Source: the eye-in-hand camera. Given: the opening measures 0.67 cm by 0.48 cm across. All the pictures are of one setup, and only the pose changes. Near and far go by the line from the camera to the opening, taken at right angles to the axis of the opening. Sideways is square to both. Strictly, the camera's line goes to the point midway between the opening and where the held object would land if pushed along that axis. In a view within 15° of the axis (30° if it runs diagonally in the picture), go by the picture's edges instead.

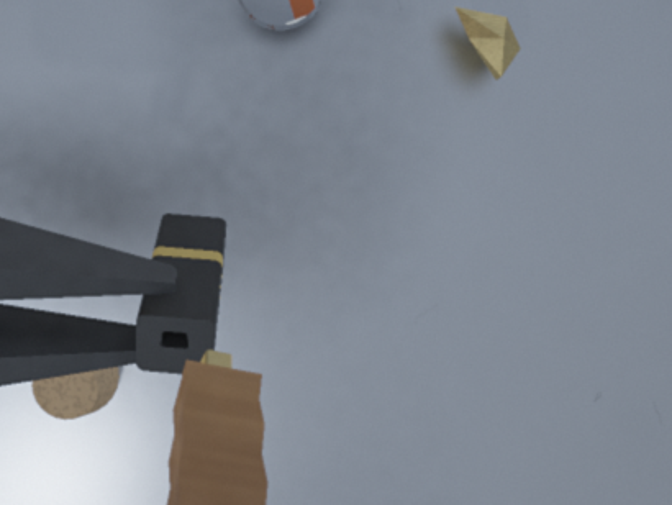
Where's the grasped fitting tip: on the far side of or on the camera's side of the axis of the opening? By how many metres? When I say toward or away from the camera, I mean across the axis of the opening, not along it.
camera's side, 0.0170 m
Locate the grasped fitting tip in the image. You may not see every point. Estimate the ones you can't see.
(217, 359)
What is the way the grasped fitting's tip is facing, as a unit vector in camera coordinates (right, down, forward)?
[0.02, -0.59, 0.80]

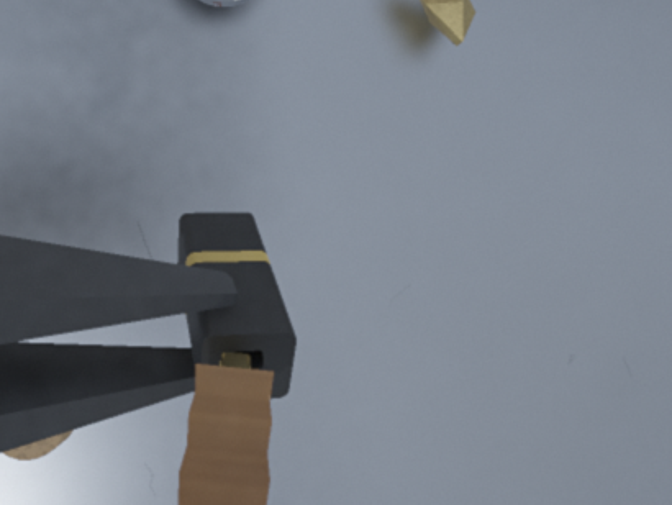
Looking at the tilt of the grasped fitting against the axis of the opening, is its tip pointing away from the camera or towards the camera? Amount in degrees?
away, 2.7 degrees
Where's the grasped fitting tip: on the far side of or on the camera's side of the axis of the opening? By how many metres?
camera's side, 0.0013 m
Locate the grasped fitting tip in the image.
(235, 360)
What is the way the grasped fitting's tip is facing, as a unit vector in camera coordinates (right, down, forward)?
[0.08, -0.59, 0.80]

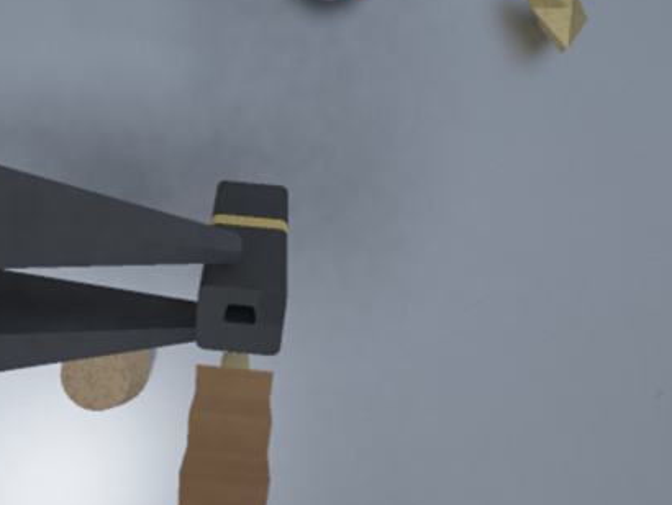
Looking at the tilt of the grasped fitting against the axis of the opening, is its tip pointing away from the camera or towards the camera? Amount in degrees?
0.0 degrees
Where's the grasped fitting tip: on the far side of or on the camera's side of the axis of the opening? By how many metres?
0.0000 m
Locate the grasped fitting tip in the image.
(235, 360)
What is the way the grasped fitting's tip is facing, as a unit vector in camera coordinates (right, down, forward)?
[0.08, -0.59, 0.80]

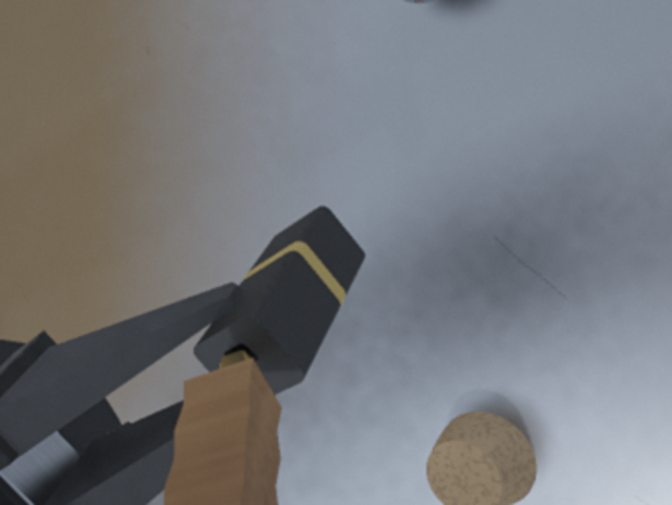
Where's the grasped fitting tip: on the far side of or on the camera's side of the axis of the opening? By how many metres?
camera's side, 0.0001 m
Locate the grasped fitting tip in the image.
(236, 360)
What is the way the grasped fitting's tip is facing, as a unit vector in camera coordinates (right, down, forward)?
[0.08, -0.59, 0.80]

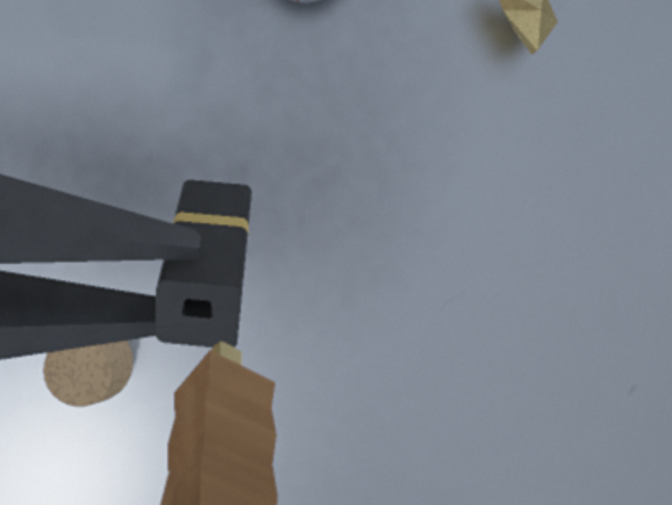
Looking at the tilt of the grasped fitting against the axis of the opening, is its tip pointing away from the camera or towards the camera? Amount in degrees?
towards, 2.5 degrees
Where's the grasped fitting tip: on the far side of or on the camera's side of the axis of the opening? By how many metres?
camera's side, 0.0052 m
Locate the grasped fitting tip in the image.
(225, 352)
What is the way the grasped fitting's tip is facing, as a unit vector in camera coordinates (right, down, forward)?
[0.05, -0.63, 0.78]

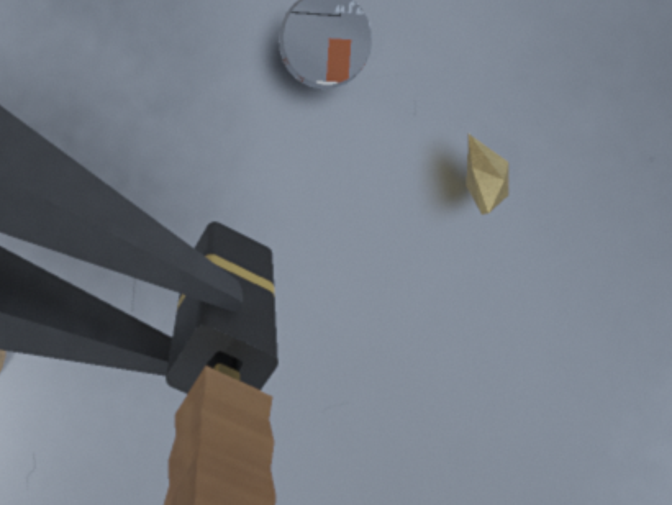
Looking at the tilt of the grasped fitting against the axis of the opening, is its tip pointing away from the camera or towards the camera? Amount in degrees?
away, 0.1 degrees
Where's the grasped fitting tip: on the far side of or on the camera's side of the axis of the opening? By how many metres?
0.0000 m
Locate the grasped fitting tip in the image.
(224, 375)
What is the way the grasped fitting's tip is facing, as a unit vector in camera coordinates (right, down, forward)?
[0.04, -0.52, 0.85]

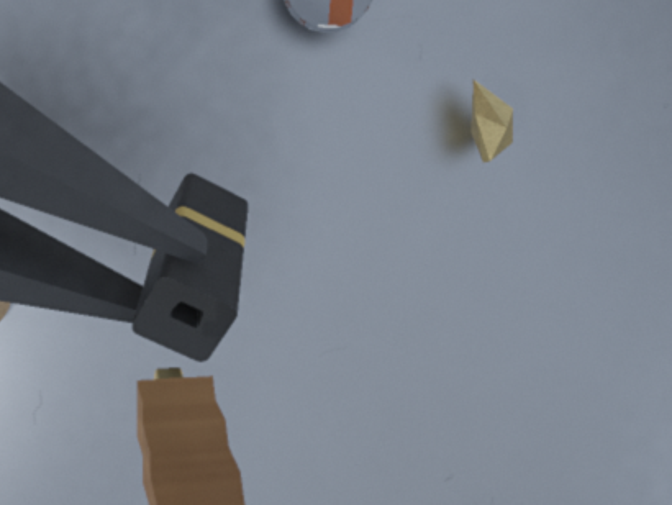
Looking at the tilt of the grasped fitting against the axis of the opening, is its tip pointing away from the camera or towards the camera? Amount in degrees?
away, 7.4 degrees
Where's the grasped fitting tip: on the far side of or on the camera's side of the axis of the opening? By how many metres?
far side, 0.0035 m
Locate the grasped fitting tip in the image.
(168, 375)
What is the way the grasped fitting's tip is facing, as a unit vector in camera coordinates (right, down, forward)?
[-0.17, -0.51, 0.84]

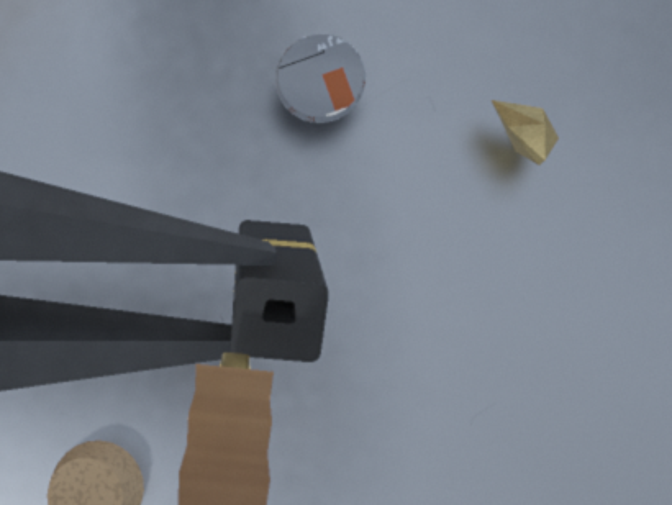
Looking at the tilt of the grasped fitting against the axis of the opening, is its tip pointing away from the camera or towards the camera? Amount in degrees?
towards, 15.5 degrees
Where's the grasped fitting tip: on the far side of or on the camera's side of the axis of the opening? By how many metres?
far side, 0.0066 m
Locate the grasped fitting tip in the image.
(235, 360)
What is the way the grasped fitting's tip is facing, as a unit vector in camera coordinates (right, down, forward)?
[0.08, -0.59, 0.80]
